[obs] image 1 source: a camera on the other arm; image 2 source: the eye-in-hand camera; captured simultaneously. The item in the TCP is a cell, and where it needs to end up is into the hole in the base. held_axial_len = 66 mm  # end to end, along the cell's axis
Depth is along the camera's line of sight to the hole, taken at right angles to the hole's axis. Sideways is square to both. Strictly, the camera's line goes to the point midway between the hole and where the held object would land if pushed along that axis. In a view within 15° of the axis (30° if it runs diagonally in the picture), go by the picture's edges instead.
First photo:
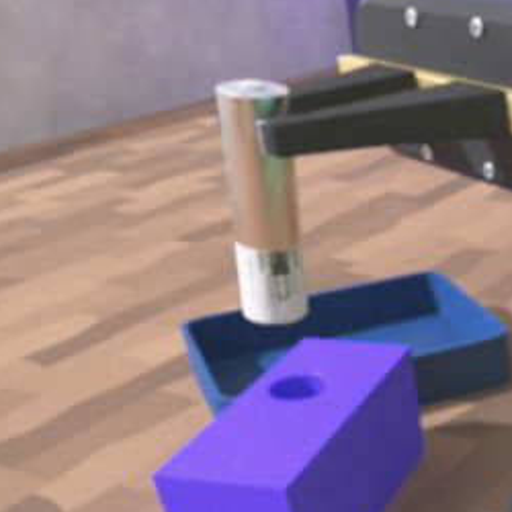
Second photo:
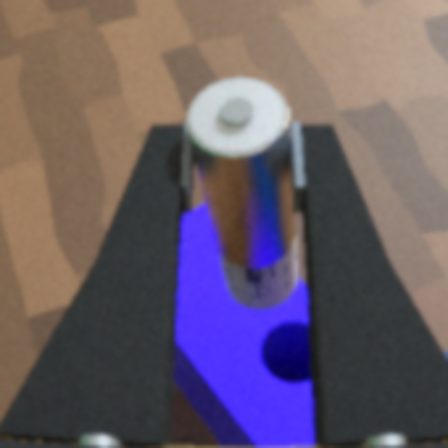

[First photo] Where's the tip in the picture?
(276, 311)
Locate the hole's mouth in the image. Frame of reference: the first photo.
(299, 386)
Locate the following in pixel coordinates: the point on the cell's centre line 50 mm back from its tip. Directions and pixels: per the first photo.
(258, 144)
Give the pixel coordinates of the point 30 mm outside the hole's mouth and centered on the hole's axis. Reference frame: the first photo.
(280, 302)
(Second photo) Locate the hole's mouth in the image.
(294, 352)
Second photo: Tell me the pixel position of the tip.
(261, 278)
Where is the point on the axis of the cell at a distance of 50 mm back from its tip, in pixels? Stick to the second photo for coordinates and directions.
(244, 162)
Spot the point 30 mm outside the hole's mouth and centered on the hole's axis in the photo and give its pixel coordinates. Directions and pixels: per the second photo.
(301, 301)
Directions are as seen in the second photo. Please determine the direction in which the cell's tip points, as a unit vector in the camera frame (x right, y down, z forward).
[0.09, 0.64, 0.77]
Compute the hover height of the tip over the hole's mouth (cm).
3.14 cm
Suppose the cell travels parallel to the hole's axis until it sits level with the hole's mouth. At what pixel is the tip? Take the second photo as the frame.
(259, 333)
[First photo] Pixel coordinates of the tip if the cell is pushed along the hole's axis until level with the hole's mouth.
(296, 402)
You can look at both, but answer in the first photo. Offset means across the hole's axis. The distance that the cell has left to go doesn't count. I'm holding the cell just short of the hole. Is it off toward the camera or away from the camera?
It's off toward the camera.
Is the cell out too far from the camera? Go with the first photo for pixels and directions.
No
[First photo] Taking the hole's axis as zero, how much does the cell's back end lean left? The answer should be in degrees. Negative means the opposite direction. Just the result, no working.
-6
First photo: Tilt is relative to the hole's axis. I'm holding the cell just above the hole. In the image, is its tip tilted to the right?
No
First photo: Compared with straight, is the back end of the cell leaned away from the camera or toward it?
Toward the camera
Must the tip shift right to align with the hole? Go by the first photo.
Yes
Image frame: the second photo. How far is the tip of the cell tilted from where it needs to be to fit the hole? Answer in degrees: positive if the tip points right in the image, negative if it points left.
+5°
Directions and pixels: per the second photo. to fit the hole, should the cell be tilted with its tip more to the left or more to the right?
left
